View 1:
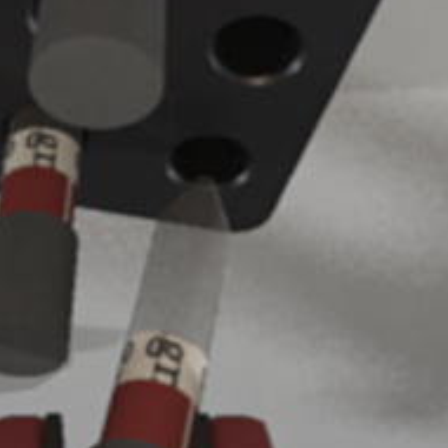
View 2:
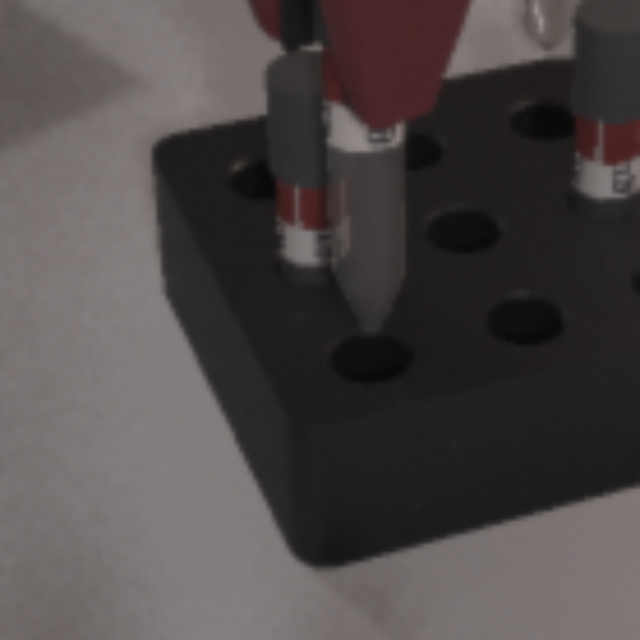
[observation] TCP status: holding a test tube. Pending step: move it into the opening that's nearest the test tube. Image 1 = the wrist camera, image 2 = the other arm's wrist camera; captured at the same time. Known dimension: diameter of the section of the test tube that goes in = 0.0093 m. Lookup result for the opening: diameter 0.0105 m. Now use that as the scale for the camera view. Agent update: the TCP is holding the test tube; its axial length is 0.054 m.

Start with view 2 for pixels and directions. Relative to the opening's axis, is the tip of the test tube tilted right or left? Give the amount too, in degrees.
Right, 1.0 degrees

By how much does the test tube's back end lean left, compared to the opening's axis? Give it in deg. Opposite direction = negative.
1.0

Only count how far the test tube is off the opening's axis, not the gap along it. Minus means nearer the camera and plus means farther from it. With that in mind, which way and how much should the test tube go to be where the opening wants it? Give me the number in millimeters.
-0.9 mm

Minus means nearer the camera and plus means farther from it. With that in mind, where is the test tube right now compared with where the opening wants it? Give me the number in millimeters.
+0.9 mm

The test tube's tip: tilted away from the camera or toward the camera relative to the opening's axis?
Toward
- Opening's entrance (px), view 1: (209, 164)
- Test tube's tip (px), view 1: (204, 182)
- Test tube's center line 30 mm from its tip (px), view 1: (158, 386)
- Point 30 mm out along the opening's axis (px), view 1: (212, 379)
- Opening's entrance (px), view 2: (370, 354)
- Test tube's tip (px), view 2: (371, 329)
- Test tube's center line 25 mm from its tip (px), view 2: (364, 149)
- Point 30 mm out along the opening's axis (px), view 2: (366, 162)
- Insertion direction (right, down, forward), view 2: [-0.01, 0.80, 0.61]
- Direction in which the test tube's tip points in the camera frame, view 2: [0.01, 0.90, 0.44]
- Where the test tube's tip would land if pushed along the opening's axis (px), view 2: (372, 350)
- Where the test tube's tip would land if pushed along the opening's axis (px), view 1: (204, 160)
